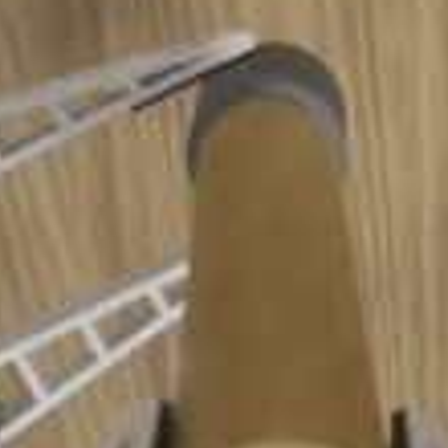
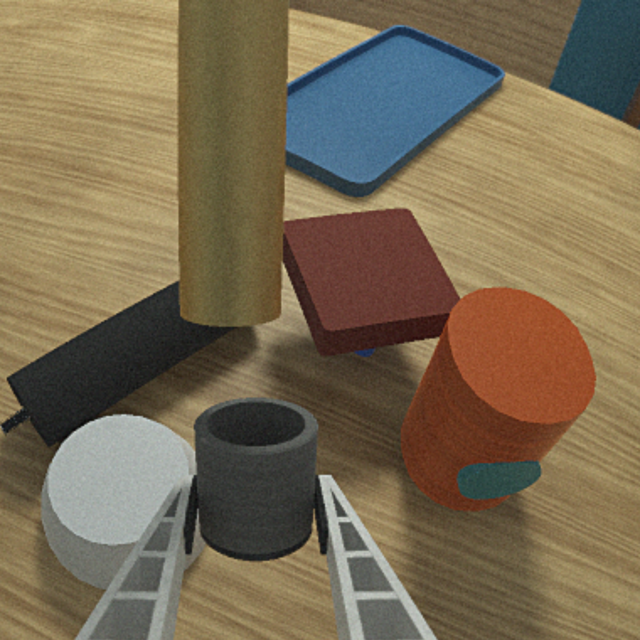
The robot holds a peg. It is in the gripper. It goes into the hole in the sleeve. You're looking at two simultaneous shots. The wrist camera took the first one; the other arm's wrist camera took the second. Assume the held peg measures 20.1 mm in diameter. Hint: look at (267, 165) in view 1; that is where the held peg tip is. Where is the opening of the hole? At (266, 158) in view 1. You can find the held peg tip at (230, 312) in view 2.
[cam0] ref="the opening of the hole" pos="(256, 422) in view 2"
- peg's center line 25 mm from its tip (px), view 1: (269, 222)
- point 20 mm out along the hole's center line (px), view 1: (263, 197)
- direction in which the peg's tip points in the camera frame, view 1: [-0.03, -0.43, 0.90]
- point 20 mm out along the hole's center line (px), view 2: (256, 332)
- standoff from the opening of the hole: 23.2 mm
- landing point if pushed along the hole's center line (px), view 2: (232, 415)
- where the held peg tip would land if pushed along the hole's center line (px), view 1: (271, 122)
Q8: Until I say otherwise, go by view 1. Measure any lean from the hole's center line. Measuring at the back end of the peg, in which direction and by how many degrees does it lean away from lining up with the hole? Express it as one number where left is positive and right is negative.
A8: -2°
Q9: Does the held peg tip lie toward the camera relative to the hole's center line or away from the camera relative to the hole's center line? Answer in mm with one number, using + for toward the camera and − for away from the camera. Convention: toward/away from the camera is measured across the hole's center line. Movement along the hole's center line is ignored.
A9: 6.0
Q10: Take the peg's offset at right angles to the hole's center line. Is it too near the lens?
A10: Yes
